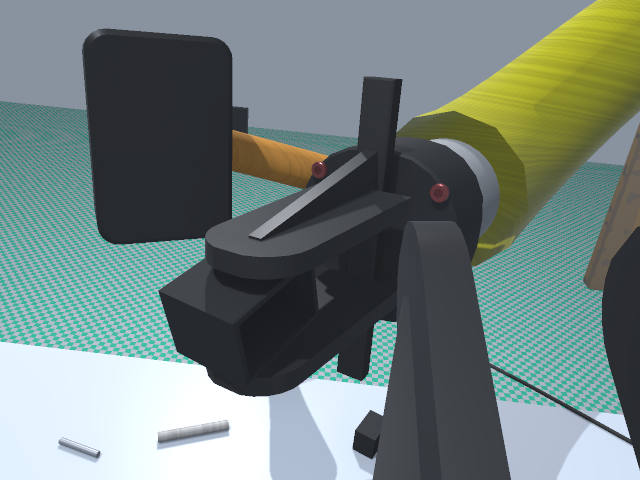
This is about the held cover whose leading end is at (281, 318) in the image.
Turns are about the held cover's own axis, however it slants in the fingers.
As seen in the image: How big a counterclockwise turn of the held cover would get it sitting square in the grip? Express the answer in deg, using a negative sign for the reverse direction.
-15
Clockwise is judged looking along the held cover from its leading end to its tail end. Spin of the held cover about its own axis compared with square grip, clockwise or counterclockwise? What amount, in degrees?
Counterclockwise, 15°
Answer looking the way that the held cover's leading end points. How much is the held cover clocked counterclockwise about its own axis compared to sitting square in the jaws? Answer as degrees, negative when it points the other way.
-15
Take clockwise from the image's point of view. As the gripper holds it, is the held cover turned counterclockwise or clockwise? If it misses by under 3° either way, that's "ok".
Counterclockwise
